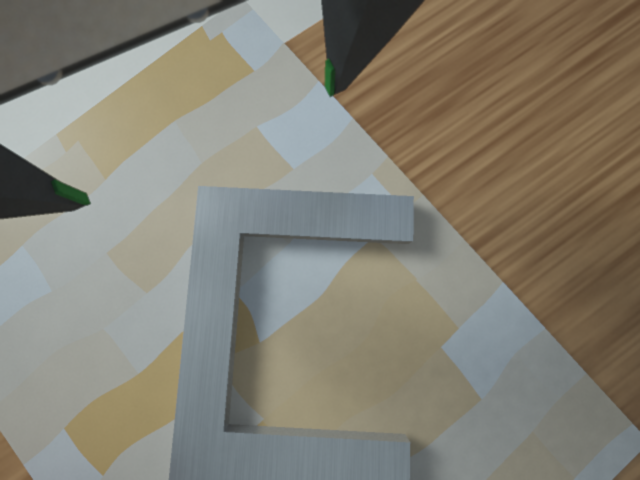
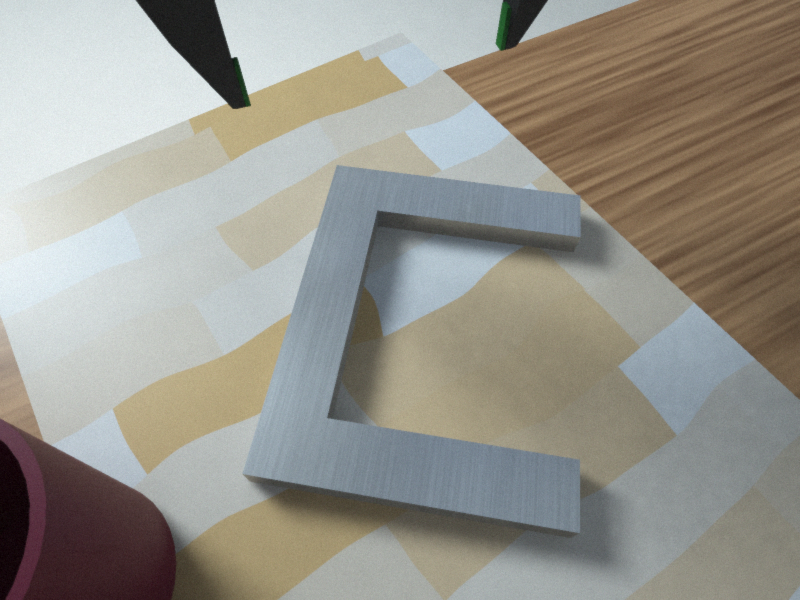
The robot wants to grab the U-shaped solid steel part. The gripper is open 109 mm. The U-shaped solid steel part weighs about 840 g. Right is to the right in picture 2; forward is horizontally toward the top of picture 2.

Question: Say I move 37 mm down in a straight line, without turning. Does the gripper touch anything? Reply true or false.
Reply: false
